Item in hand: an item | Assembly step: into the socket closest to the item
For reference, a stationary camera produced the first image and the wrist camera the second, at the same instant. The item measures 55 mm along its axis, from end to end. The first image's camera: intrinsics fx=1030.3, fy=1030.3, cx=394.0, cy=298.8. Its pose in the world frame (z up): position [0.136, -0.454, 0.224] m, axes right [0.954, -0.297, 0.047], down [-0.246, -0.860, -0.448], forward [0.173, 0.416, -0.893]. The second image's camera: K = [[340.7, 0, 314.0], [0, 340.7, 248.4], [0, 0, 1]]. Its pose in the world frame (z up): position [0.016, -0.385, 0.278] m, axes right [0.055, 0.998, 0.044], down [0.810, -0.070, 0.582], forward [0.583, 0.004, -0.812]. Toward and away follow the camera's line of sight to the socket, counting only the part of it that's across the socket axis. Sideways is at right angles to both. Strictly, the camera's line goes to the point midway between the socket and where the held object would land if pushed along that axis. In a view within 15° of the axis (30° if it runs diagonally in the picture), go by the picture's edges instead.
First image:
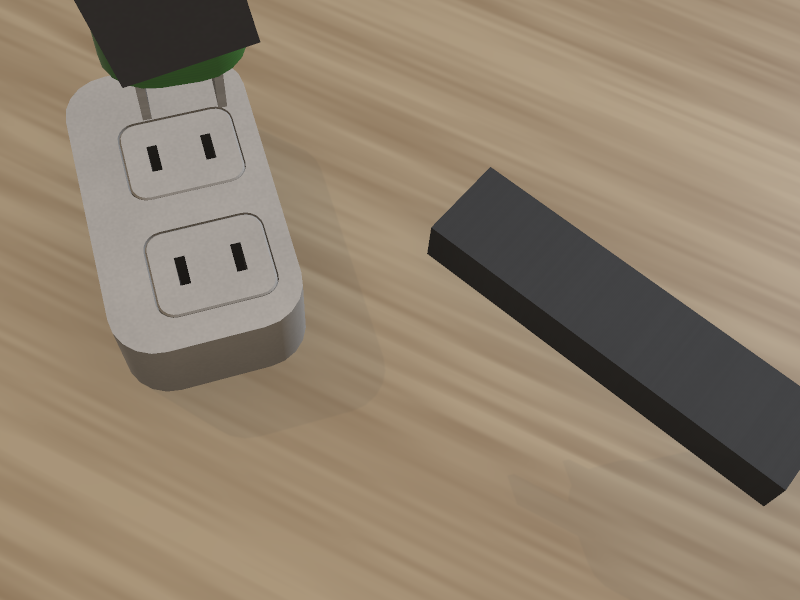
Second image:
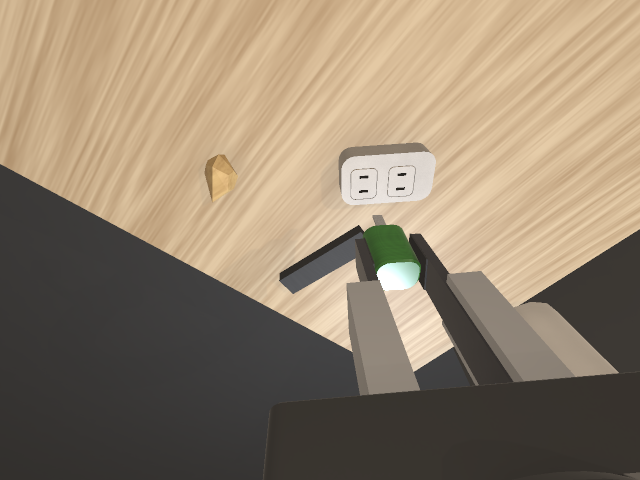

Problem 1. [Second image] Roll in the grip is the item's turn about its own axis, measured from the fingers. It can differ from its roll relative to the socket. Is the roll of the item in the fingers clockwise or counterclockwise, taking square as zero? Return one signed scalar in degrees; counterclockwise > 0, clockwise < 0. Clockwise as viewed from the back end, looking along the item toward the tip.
-4
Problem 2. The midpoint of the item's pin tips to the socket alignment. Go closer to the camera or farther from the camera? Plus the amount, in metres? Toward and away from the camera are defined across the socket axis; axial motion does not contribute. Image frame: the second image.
closer, 0.0012 m
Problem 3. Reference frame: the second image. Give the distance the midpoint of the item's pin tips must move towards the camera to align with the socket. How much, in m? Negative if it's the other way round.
0.0012
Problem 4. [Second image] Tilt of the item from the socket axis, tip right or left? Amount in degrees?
left, 1°
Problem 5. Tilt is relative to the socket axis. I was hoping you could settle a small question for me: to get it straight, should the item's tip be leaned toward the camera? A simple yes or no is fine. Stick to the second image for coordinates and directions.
No
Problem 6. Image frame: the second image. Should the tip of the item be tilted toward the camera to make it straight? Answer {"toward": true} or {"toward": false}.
{"toward": false}
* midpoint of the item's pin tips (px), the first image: (182, 100)
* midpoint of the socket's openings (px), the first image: (210, 263)
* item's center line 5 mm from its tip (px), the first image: (179, 80)
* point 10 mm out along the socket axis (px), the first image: (205, 241)
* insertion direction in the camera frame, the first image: [-0.05, 0.45, 0.89]
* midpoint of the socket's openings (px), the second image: (363, 184)
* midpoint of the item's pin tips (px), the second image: (376, 223)
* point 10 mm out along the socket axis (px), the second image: (365, 189)
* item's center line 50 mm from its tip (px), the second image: (395, 271)
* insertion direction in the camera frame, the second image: [-0.04, -0.58, 0.81]
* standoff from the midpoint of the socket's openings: 0.0591 m
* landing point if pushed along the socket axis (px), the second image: (362, 186)
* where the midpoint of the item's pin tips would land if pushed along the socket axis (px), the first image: (219, 266)
